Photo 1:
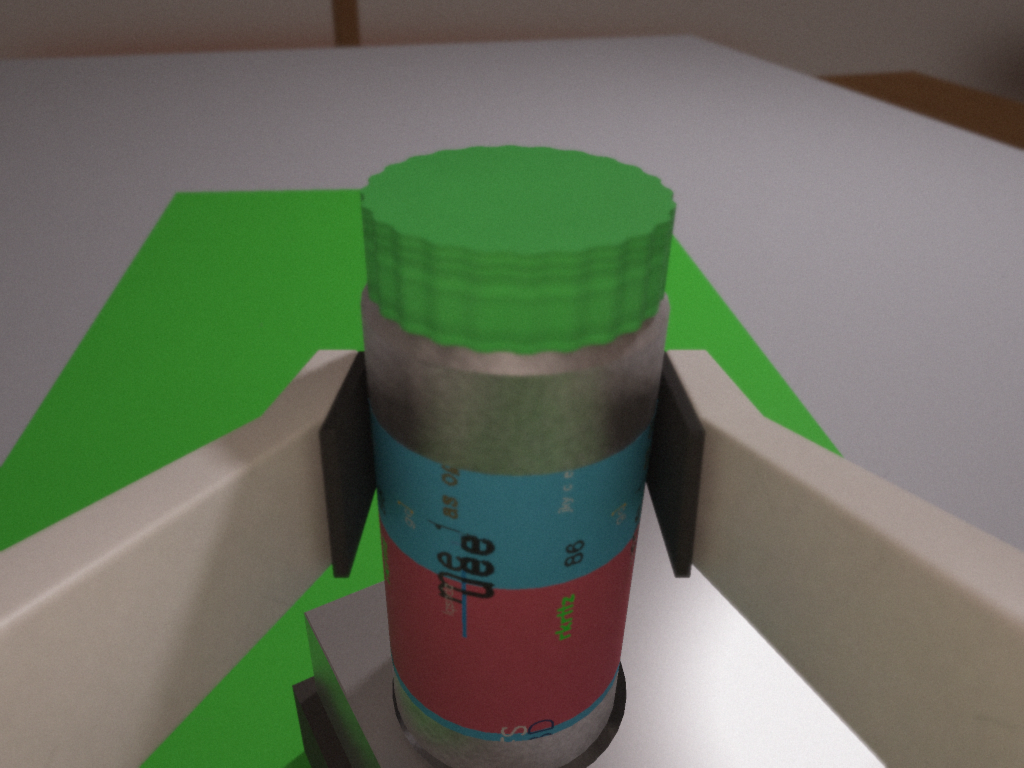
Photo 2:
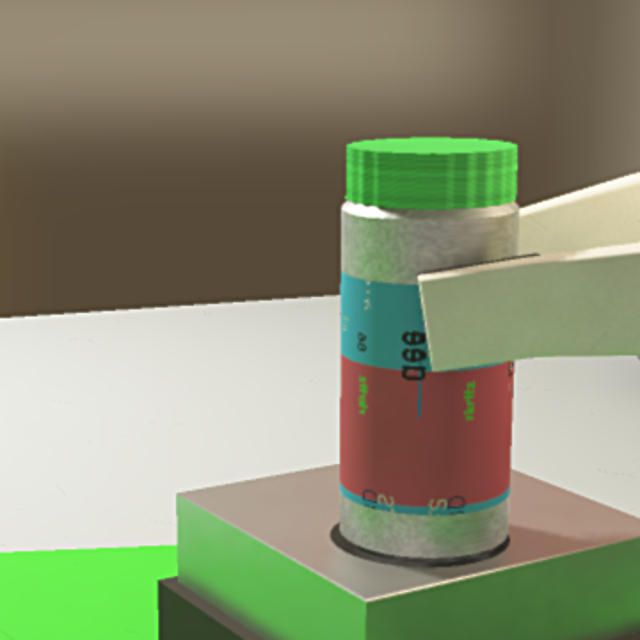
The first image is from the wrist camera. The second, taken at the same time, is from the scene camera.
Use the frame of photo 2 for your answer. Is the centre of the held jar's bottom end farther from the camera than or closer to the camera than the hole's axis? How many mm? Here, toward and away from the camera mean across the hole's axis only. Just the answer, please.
closer, 0.8 mm

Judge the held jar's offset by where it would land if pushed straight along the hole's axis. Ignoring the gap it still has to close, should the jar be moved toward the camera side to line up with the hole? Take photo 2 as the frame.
No

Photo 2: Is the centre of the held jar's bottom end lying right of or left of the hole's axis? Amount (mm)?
right, 0.8 mm

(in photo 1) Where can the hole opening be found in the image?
[509, 679]

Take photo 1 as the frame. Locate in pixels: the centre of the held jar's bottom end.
[505, 681]

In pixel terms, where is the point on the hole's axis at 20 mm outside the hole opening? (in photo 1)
[512, 604]

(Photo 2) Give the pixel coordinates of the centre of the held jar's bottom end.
[422, 536]

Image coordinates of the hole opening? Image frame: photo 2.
[419, 535]

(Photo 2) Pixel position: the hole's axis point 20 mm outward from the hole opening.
[421, 456]

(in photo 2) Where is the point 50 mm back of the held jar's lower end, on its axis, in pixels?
[427, 332]

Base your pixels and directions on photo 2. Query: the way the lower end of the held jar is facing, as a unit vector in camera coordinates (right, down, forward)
[0.01, 0.97, 0.25]

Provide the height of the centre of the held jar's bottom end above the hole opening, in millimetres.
0.2 mm

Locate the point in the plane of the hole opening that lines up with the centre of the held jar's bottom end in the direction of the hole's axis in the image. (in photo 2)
[422, 537]

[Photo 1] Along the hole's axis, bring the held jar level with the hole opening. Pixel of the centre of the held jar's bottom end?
[505, 682]

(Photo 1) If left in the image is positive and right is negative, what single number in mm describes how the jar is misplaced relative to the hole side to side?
+0.8 mm

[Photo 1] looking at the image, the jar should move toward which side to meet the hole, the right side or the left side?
the right side
